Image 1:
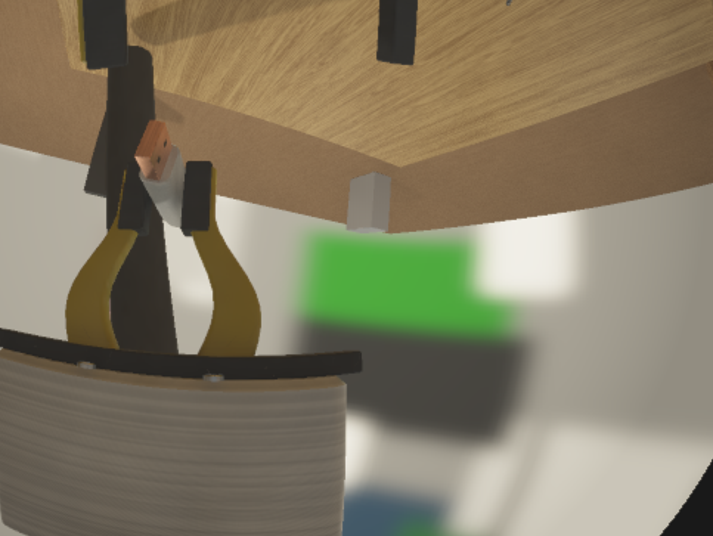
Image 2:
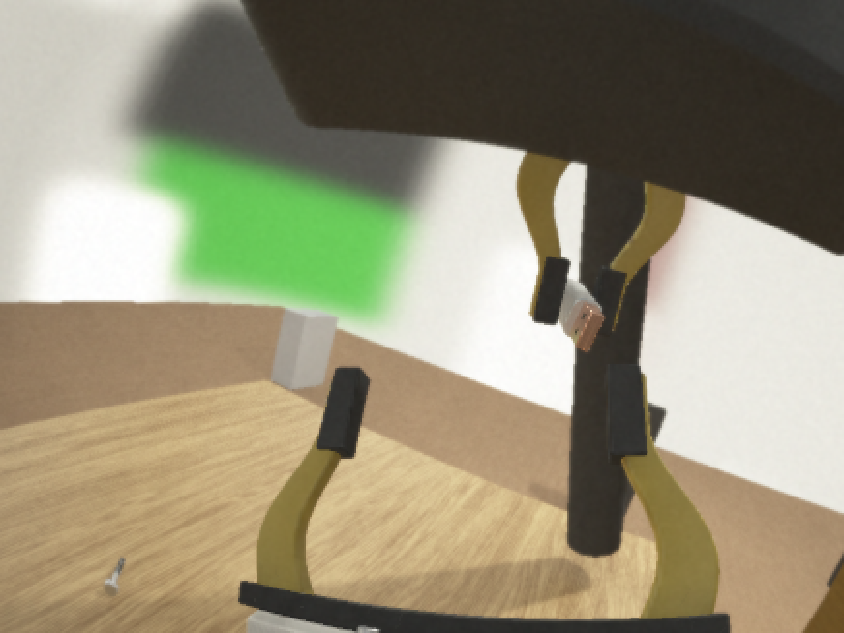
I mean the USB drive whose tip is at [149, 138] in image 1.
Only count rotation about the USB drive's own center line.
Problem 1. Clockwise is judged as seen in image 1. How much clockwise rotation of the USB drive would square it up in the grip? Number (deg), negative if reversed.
-12.3
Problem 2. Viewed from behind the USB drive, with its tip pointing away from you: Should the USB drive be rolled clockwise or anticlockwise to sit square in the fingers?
Clockwise
